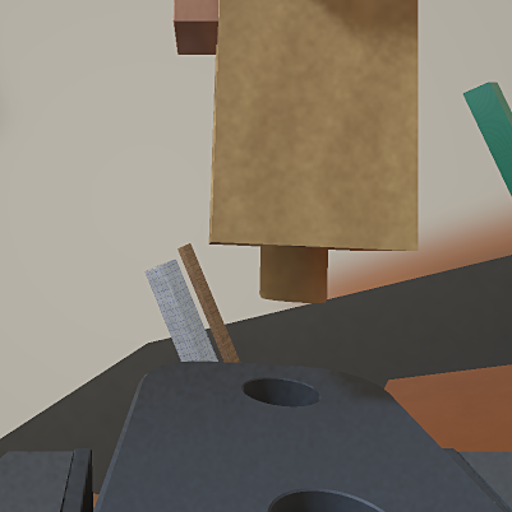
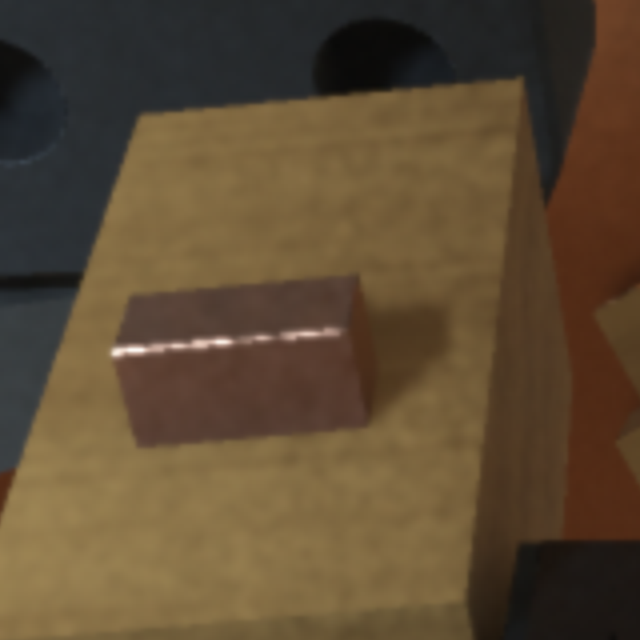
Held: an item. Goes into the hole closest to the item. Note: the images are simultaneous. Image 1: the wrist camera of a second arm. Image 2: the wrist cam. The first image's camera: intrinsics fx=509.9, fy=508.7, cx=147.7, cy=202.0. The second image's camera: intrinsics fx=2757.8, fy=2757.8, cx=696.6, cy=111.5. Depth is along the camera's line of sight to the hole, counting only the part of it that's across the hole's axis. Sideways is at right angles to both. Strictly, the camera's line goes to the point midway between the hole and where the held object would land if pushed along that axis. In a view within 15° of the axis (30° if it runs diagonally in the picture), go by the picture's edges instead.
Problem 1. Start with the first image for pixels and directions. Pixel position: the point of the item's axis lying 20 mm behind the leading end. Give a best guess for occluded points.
(296, 124)
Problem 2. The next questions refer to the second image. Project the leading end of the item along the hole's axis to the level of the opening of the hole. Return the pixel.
(408, 101)
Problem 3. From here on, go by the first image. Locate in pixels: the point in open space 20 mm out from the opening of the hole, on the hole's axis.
(285, 210)
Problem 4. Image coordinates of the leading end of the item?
(292, 299)
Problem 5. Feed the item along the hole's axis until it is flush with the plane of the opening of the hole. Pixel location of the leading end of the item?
(290, 387)
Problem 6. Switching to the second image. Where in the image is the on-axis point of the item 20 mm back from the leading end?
(331, 412)
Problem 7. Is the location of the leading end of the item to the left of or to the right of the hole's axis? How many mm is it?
2 mm right
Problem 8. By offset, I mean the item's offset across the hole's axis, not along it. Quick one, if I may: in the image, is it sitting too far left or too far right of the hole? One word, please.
right
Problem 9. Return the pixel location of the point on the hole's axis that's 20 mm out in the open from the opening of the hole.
(308, 275)
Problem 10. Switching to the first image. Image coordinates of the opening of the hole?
(280, 390)
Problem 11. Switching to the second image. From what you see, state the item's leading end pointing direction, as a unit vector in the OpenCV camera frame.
[0.00, -0.50, 0.86]
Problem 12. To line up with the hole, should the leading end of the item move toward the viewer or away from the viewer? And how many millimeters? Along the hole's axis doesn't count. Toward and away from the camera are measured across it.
1 mm toward
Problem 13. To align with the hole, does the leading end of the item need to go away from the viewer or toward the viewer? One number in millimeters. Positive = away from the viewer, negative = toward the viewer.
-1
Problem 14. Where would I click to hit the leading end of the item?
(373, 192)
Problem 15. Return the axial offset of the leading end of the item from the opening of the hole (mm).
10
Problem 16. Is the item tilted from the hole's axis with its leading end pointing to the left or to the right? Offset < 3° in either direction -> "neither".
left
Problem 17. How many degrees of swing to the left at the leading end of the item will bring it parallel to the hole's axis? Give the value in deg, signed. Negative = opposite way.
-5.3
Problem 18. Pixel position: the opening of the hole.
(385, 83)
